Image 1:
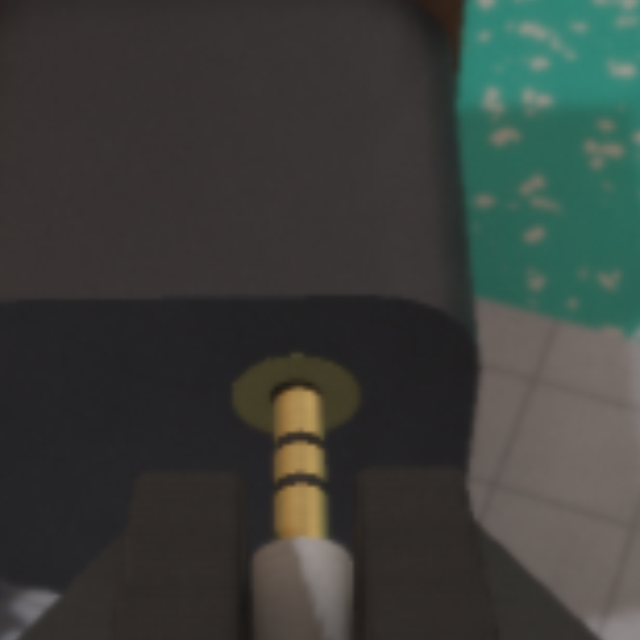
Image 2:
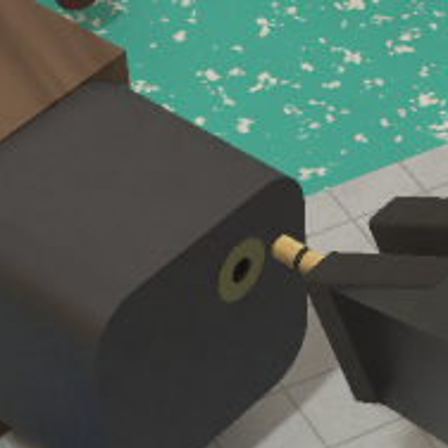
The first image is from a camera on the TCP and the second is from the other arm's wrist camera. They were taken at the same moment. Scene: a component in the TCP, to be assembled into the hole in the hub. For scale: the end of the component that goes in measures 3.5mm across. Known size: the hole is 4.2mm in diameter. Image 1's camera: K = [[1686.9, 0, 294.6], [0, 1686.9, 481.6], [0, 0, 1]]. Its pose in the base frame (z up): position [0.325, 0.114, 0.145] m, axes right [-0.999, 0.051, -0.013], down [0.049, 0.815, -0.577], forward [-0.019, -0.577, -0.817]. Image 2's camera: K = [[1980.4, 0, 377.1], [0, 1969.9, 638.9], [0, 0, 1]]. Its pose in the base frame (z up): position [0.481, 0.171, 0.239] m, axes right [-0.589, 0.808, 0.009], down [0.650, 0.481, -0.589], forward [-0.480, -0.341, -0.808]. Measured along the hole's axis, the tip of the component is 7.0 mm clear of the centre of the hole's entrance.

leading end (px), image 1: (298, 398)
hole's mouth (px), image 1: (296, 396)
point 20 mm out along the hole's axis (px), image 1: (298, 618)
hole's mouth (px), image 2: (241, 269)
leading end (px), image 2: (277, 245)
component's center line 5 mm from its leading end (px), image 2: (305, 260)
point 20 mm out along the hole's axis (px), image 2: (350, 332)
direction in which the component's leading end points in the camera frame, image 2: [-0.79, -0.51, 0.35]
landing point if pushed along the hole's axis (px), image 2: (239, 223)
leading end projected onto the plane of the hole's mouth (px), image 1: (297, 324)

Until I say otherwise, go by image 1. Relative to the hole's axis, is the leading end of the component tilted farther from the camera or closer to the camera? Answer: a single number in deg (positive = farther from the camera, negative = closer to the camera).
0

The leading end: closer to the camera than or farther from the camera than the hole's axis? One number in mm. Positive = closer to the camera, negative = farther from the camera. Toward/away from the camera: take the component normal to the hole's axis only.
9

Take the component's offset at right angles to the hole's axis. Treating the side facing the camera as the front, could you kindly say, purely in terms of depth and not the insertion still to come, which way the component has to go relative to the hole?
Toward the back

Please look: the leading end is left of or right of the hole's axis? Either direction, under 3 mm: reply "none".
none

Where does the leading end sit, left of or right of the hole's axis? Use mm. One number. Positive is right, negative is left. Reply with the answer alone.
0
